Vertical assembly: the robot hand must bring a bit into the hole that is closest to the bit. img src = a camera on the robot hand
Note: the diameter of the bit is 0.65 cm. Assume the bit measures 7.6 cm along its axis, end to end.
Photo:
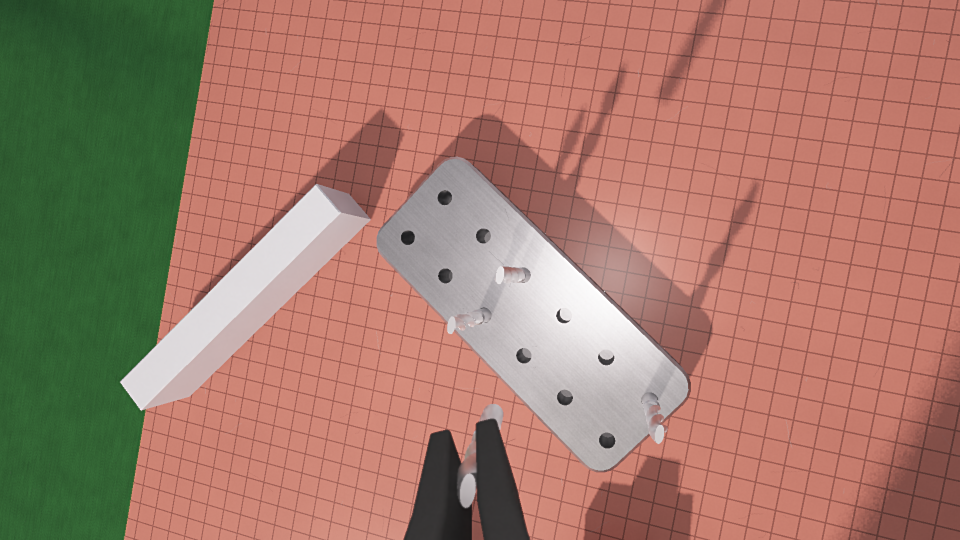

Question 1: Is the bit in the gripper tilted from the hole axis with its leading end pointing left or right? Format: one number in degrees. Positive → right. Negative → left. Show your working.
Leading end at (493, 413)
50 mm back along its center line: (479, 454)
If it were straight, that would be at (452, 460)
The difference has a component of 26.8 px right
At about 4.21 px/mm, that's 26.8 / 4.21 = 6.4 mm
Its tail end leans asin(6.4 / 50) = 7° that way, so its leading end points left
=> -7
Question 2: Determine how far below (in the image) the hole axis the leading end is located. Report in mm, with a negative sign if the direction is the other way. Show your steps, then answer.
Leading end at (493, 413), hole at (523, 355)
Gap along the axis ≈ 82.8 mm
Pushed straight in, it lands at (528, 373)
Its miss has a component of 17.1 px toward the bottom of the picture
Scale that way ≈ 2.27 px/mm
Offset = 17.1 / 2.27 = 7.5 mm
=> 7.5
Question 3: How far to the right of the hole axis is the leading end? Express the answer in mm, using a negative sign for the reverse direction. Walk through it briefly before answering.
Leading end at (493, 413), hole at (523, 355)
Gap along the axis ≈ 82.8 mm
Pushed straight in, it lands at (528, 373)
Its miss has a component of 4.9 px right
Scale that way ≈ 2.25 px/mm
Offset = 4.9 / 2.25 = 2.2 mm
=> 2.2
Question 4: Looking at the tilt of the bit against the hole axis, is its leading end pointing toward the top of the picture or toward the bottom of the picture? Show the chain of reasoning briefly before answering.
Leading end at (493, 413)
50 mm back along its center line: (479, 454)
If it were straight, that would be at (452, 460)
The difference has a component of 7.2 px toward the top of the picture
At about 4.33 px/mm, that's 7.2 / 4.33 = 1.7 mm
Its tail end leans asin(1.7 / 50) = 2° that way, so its leading end points toward the bottom of the picture
=> Down
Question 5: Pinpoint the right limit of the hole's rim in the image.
(531, 356)
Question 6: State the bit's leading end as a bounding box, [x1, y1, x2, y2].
[484, 405, 501, 422]
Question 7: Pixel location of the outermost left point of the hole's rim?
(516, 355)
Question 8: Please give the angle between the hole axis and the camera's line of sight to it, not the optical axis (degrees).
11
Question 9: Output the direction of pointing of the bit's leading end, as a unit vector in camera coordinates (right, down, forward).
[0.09, 0.04, 1.00]
